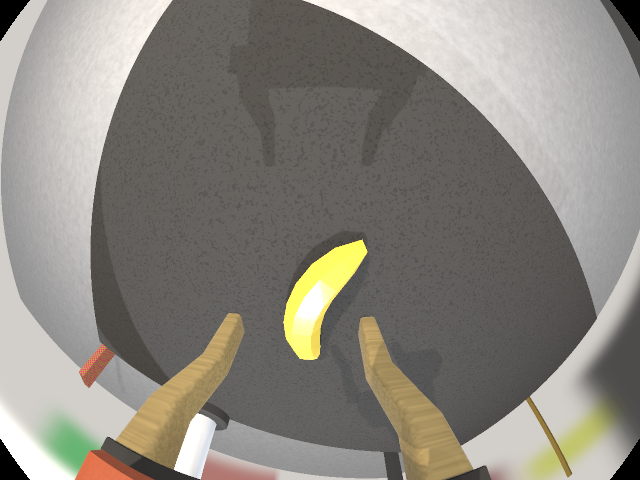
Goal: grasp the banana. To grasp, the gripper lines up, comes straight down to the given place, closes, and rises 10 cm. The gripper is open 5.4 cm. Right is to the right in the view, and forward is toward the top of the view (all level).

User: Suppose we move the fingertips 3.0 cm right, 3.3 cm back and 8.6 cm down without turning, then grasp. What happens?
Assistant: A finger hits the banana on the way in.

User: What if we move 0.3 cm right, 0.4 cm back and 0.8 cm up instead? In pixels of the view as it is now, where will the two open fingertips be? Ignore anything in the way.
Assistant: [245, 343] and [367, 346]

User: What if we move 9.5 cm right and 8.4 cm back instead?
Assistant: [402, 407] and [465, 393]

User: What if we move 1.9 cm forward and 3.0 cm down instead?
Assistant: [253, 261] and [354, 262]

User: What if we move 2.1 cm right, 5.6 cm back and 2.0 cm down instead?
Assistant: [297, 368] and [378, 367]
